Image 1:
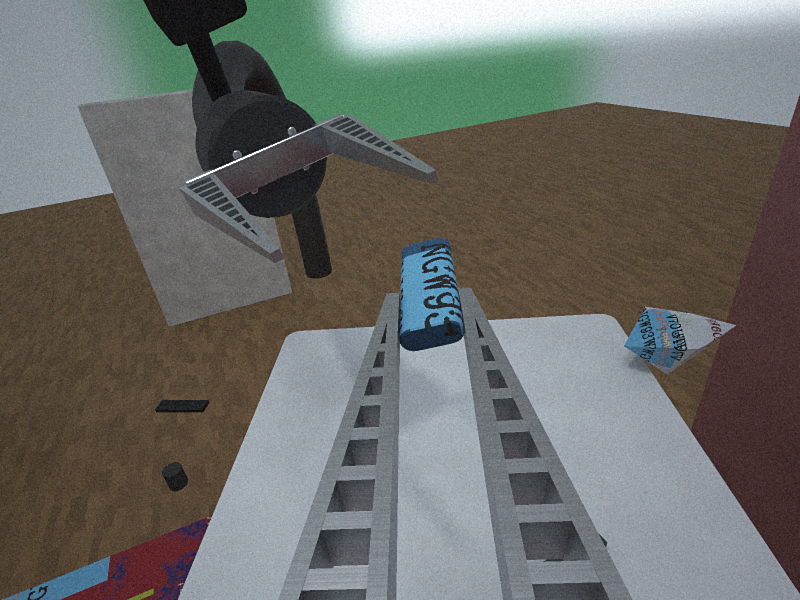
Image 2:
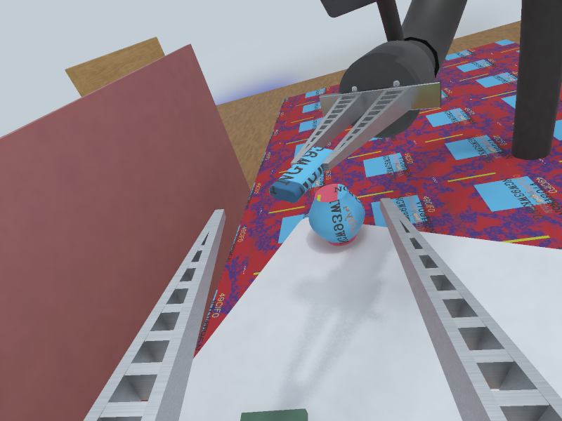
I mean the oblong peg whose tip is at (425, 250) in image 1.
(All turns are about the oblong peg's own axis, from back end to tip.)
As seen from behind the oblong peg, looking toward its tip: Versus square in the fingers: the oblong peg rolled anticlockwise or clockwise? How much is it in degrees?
anticlockwise, 11.3°

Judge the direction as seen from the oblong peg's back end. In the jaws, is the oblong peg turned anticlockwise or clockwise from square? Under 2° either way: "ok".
anticlockwise

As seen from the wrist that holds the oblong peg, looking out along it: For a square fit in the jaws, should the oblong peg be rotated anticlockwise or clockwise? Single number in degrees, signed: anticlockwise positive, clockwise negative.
-11.3
